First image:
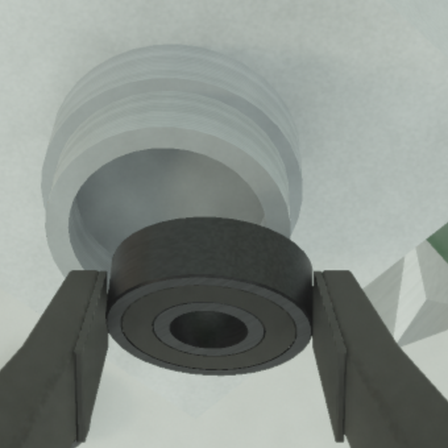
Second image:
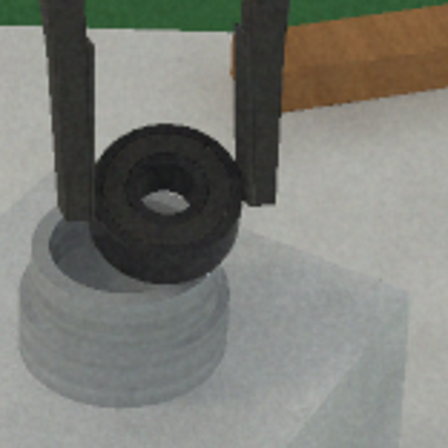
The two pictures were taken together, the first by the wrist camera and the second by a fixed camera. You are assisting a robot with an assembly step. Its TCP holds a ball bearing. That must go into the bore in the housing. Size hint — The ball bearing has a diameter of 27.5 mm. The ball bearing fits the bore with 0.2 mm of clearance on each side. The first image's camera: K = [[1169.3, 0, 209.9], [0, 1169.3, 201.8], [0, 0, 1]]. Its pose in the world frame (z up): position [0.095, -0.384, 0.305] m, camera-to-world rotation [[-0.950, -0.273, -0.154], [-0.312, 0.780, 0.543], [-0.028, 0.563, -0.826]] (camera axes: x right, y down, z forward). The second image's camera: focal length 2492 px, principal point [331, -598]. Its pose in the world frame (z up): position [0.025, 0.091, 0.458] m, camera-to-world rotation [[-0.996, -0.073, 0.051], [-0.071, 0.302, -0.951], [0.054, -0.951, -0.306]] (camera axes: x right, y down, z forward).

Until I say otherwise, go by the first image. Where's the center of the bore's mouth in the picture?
[167, 232]
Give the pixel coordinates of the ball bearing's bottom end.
[212, 273]
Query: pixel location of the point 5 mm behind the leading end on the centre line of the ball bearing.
[210, 305]
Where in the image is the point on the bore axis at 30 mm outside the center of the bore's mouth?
[152, 380]
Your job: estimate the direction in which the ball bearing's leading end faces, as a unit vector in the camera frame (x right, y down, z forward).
[0.05, -0.82, 0.57]
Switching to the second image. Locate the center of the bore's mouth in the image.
[126, 243]
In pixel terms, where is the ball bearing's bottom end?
[163, 216]
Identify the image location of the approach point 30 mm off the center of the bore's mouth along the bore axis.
[131, 101]
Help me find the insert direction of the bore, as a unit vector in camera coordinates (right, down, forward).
[-0.05, 0.95, 0.31]
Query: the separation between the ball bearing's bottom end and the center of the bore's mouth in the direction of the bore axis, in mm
6
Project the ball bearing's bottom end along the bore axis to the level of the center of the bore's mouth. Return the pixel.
[162, 246]
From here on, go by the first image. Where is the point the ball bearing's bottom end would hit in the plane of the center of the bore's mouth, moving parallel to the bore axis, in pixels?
[213, 244]
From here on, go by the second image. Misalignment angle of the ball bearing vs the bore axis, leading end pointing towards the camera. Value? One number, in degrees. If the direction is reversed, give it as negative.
-20.9
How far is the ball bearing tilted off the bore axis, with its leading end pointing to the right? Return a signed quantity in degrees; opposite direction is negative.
-2.6
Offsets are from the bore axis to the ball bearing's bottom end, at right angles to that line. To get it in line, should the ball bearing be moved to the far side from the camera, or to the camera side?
To the far side from the camera, 1 mm.
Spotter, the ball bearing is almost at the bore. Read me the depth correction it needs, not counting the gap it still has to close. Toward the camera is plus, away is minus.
-1 mm
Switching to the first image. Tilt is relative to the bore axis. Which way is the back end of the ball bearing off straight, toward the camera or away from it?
Away from the camera, by 21.1°.
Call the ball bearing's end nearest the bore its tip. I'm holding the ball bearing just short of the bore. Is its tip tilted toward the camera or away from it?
Toward the camera.
